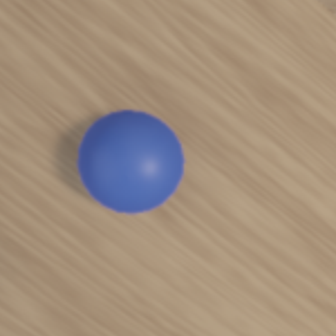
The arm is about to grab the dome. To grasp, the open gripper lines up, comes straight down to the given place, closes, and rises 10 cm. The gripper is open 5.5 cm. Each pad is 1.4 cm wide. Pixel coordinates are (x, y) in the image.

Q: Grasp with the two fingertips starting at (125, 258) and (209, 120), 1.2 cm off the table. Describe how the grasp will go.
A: It slips out of the fingers as they lift.
